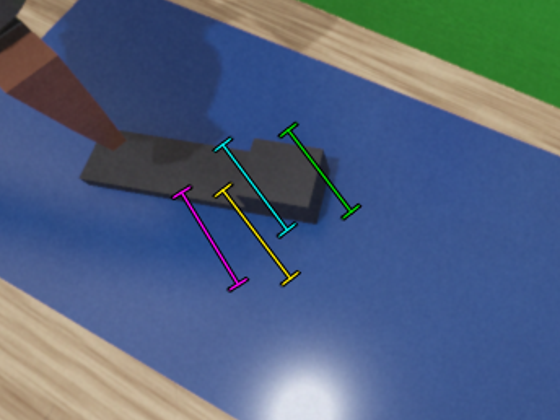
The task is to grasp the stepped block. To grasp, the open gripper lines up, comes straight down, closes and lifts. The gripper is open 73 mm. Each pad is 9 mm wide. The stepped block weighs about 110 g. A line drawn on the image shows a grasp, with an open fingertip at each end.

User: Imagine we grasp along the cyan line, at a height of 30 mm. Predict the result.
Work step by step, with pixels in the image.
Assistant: Open fingertips: (222, 144) and (287, 230)
Way in: clear.
The fingers overlap it by 5 mm from their tips.
They meet a corner or a slope.
That's too steep for friction to hold.
Answer: It slips out as the fingers close.
